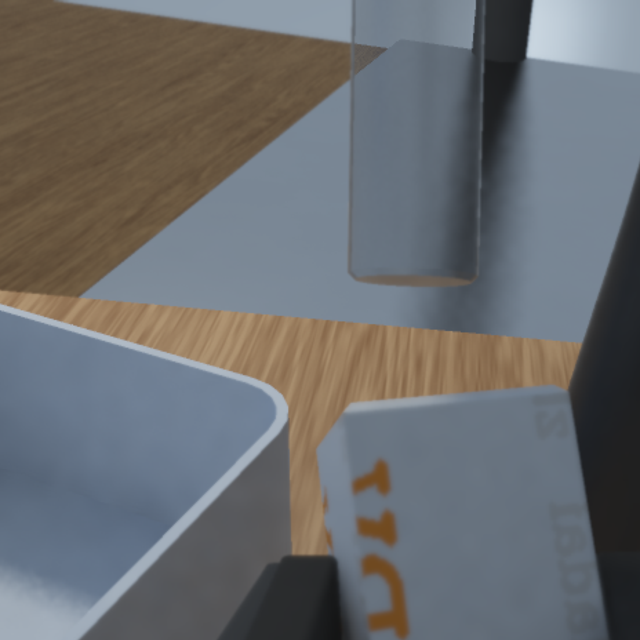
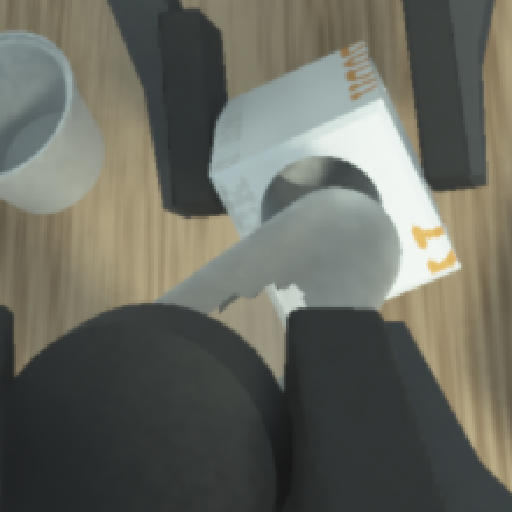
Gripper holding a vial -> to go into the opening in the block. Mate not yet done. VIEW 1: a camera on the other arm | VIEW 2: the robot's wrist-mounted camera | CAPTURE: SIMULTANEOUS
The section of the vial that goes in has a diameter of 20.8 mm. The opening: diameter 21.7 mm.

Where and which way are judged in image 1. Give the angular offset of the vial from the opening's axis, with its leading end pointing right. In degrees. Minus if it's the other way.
-9
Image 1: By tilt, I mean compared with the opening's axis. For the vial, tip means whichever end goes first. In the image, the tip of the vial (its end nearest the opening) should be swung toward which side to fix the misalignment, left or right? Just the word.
right
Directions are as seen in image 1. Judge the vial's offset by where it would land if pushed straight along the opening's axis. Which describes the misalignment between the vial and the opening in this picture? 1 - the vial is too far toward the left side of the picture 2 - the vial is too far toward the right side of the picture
1
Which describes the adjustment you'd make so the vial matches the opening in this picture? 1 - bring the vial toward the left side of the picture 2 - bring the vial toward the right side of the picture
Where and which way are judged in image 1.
2
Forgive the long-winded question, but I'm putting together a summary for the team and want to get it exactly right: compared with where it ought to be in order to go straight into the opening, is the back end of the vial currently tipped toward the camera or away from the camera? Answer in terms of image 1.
Toward
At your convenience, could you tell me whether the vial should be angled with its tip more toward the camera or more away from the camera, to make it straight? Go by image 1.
Toward
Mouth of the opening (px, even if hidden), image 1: (443,409)
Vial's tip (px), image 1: (413,281)
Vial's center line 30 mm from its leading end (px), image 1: (416,89)
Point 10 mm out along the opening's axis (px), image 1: (434,347)
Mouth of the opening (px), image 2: (321,214)
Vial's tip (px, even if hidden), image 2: (338,251)
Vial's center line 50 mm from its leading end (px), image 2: (280,311)
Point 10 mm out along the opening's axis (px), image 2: (323,233)
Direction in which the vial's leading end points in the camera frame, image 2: [0.26, -0.02, 0.96]
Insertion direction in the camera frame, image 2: [0.07, -0.20, 0.98]
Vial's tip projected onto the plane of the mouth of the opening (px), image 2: (332,210)
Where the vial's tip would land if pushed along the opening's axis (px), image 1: (430,410)
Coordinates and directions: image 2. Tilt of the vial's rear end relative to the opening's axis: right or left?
Left
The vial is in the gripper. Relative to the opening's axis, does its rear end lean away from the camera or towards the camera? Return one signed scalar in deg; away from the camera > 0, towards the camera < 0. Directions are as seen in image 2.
-12
